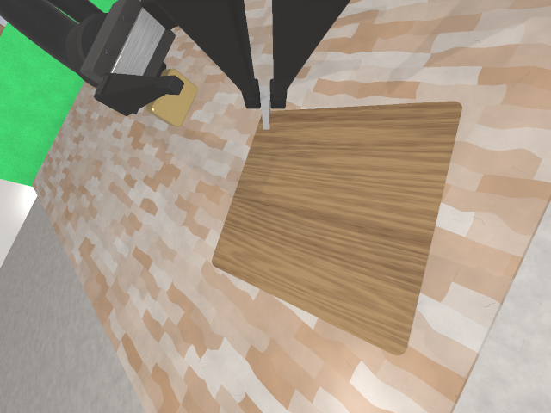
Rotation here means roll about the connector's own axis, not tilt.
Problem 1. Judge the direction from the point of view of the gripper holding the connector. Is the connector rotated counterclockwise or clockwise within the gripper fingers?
Counterclockwise

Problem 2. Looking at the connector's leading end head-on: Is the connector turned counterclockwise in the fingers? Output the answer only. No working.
No
